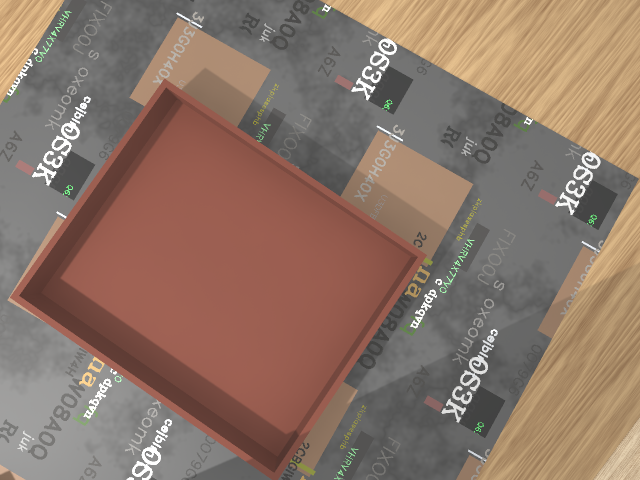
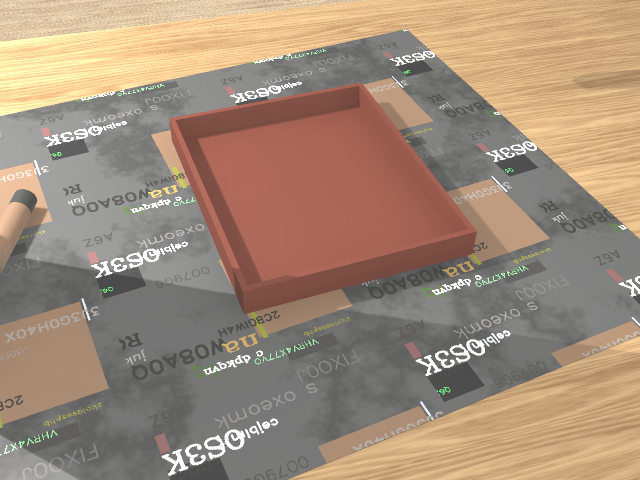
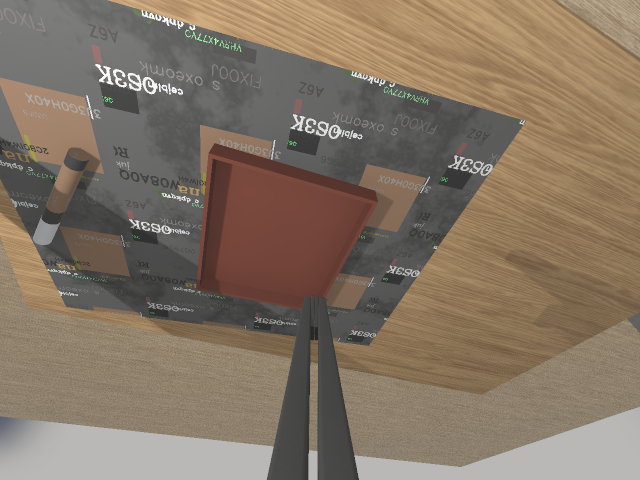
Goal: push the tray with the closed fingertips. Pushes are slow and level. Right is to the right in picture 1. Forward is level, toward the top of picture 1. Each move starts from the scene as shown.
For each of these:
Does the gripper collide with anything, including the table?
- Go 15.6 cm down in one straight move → No.
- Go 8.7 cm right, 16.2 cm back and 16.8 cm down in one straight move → Yes.
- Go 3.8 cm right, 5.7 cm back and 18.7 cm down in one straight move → Yes.
